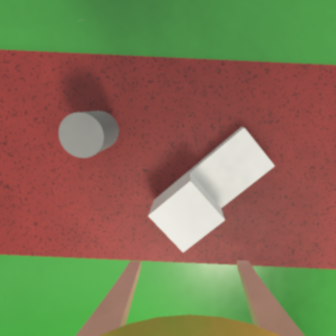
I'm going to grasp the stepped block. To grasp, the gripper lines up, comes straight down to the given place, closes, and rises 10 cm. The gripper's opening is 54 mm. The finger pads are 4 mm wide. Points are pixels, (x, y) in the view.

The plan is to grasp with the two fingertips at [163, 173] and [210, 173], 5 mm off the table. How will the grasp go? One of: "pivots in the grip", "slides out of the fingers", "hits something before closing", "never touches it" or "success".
hits something before closing
